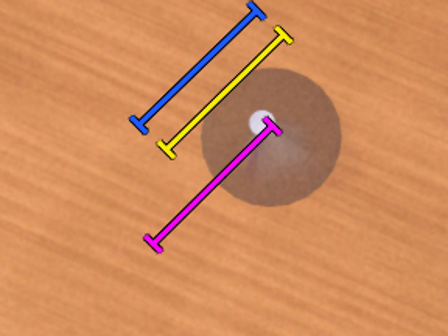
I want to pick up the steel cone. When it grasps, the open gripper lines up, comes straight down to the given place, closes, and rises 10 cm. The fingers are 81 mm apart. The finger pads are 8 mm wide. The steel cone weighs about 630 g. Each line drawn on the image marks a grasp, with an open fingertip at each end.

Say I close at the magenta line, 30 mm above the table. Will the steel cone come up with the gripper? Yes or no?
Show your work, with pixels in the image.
Open fingertips: [153, 243] and [272, 126]
Way in: a finger hits the steel cone at [274, 124].
Answer: No
